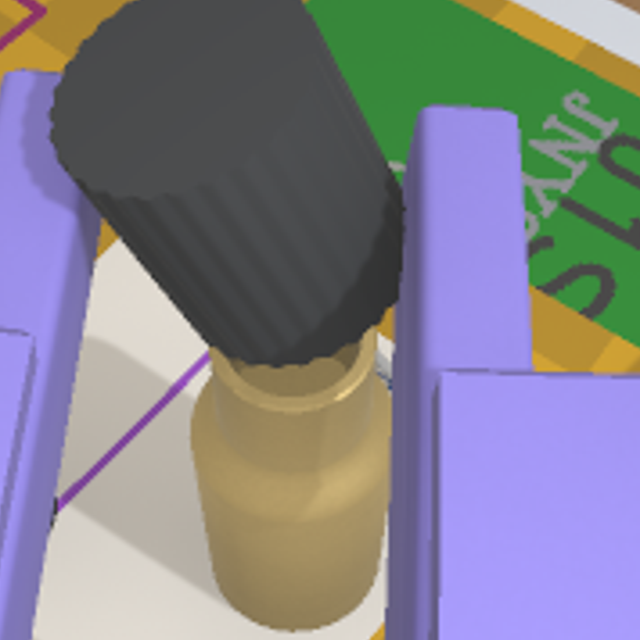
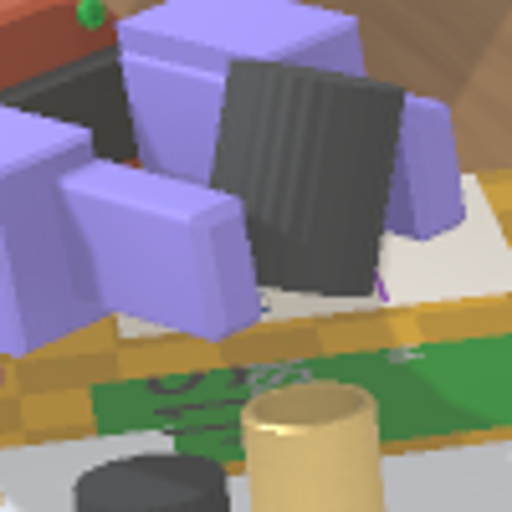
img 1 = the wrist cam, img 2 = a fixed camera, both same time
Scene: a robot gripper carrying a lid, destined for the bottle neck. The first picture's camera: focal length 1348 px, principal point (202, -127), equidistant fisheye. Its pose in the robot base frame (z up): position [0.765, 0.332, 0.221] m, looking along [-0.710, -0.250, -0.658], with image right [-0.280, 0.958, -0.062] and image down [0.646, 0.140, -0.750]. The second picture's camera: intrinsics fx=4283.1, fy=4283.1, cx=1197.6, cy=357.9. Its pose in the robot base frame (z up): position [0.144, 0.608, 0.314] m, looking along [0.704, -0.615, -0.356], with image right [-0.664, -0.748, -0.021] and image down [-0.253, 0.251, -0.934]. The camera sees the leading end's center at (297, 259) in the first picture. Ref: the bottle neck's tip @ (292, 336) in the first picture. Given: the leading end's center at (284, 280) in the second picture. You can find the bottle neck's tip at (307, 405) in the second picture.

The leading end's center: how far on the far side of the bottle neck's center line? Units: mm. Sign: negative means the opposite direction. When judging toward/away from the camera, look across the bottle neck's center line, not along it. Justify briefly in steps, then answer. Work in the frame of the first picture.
The first picture: leading end at (297, 259), bottle neck at (292, 336)
The second picture: leading end at (284, 280), bottle neck at (307, 405)
Let g be the gap along the axis, d the offset away from the first picture's camera, and s the offset to the right in the first picture
s ≈ 0.6 mm
In the first picture it looks 8.3 mm out along the axis: 0.48 g + 0.88 d = 8.3
In the second picture it looks 18.9 mm out along the axis: 0.94 g - 0.26 d - 0.24 s = 18.9
Solving: g = 19.9 mm, d = -1.4 mm
So: -1.4
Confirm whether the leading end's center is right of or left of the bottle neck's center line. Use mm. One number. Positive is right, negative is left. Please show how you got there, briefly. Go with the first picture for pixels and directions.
Leading end at (297, 259), bottle neck at (292, 336)
Gap along the axis ≈ 20.0 mm
Pushed straight on, it lands at (298, 347)
Its miss has a component of 5.3 px right
Scale that way ≈ 8.5 px/mm
Offset = 5.3 / 8.5 = 0.6 mm
So: 0.6
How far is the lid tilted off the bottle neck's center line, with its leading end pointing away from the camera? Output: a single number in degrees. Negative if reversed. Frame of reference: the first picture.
-1
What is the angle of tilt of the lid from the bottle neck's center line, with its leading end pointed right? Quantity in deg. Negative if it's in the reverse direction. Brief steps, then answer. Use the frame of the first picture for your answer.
Leading end at (297, 259)
30 mm back along its center line: (185, 88)
If it were straight, that would be at (294, 80)
The difference has a component of 109.6 px left
At about 11.19 px/mm, that's 109.6 / 11.19 = 9.8 mm
Its top leans asin(9.8 / 30) = 19° that way, so its leading end points right
So: 19
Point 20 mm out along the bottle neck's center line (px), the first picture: (290, 246)
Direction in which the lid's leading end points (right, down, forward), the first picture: [0.38, 0.71, 0.58]
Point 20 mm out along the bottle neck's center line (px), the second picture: (295, 281)
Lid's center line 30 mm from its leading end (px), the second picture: (316, 83)
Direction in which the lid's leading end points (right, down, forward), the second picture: [-0.18, 0.98, 0.10]
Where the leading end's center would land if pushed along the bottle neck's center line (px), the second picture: (297, 404)
